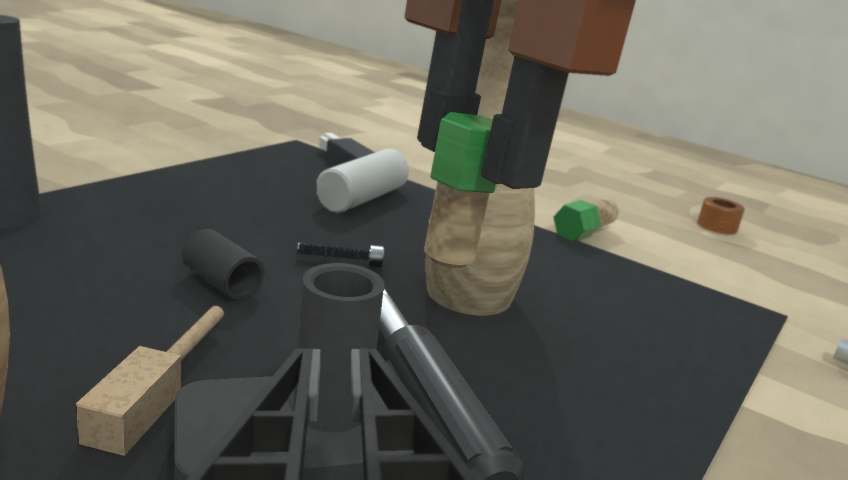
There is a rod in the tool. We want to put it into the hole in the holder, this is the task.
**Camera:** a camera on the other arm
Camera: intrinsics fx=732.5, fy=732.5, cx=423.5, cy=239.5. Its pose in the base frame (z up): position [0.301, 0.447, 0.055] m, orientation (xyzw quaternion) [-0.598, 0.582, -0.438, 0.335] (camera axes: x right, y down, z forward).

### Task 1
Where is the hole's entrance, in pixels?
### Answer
(343, 281)
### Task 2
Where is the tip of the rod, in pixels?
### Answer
(448, 259)
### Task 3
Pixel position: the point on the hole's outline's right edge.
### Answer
(373, 284)
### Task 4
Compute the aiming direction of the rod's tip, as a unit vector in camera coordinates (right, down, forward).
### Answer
[-0.18, 0.92, 0.36]
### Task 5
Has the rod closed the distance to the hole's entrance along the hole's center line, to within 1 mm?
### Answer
yes
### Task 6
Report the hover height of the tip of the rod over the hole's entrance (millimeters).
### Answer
0
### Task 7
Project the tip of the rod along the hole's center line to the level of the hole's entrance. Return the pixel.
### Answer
(448, 261)
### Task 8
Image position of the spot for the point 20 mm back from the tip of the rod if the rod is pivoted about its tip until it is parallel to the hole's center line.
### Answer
(458, 195)
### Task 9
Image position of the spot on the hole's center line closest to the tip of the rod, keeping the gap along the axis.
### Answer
(344, 279)
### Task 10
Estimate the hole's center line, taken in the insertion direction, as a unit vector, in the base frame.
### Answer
[0.00, 0.00, -1.00]
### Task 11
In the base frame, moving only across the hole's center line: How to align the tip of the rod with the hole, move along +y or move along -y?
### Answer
+y
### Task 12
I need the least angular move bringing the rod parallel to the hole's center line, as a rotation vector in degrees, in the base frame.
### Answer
[-3, -2, 0]
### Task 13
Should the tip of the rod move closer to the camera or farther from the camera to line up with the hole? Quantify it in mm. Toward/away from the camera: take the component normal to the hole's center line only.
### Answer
21 mm closer
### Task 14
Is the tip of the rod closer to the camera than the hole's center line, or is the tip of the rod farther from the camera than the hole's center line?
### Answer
farther
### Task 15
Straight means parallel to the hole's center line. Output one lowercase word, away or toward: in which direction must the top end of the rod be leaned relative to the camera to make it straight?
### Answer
toward
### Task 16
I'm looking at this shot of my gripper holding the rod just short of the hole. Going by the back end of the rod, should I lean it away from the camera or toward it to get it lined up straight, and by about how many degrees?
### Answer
Toward the camera, 2°
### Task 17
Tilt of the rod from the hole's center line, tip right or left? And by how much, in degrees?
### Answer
2 degrees left
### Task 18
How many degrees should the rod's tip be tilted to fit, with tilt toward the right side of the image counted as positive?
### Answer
2°
